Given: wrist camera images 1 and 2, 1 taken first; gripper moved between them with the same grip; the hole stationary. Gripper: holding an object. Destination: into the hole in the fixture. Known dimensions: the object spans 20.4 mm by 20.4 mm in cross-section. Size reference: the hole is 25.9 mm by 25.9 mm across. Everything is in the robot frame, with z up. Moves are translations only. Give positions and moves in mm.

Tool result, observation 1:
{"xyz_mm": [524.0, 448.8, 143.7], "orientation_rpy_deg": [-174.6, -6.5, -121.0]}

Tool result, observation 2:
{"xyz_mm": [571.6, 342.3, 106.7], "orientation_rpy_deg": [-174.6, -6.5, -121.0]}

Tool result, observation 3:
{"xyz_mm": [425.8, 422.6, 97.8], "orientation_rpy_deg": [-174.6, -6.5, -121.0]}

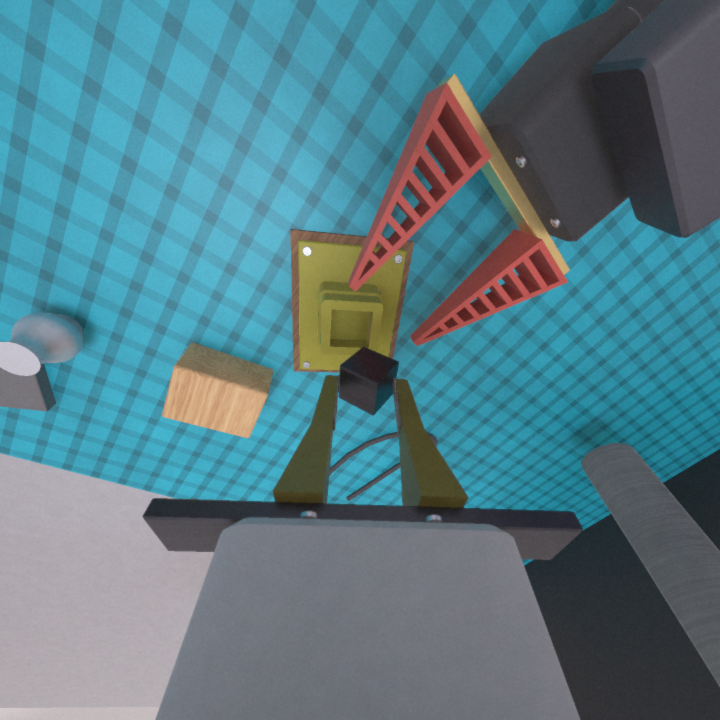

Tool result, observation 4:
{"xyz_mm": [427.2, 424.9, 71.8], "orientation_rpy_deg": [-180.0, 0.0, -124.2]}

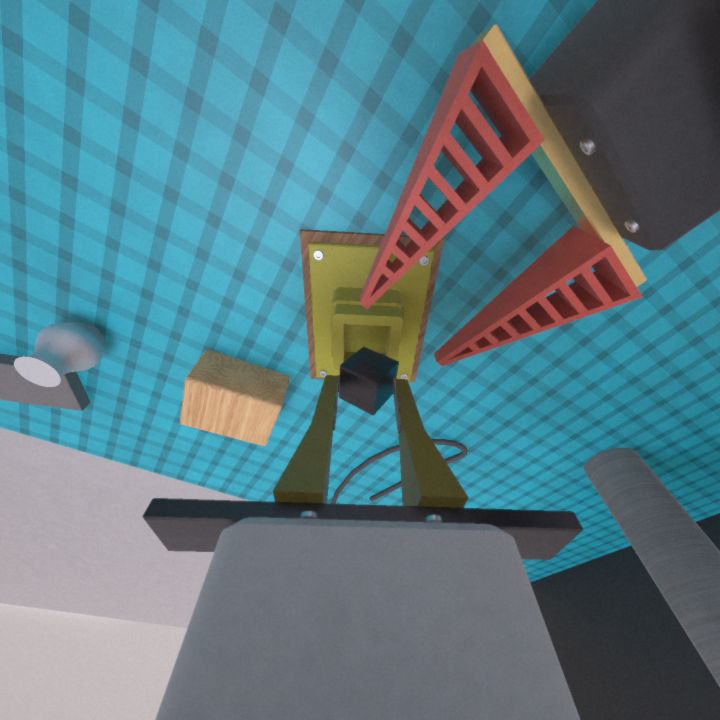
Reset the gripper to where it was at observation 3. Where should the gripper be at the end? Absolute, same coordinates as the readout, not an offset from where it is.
[425.8, 422.6, 97.8]
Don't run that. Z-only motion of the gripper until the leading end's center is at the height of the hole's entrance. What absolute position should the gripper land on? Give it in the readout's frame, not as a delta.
[427.2, 424.9, 48.6]
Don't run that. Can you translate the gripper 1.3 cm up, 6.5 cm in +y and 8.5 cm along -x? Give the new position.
[342.2, 489.9, 84.8]
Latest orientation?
[-180.0, 0.0, -124.2]
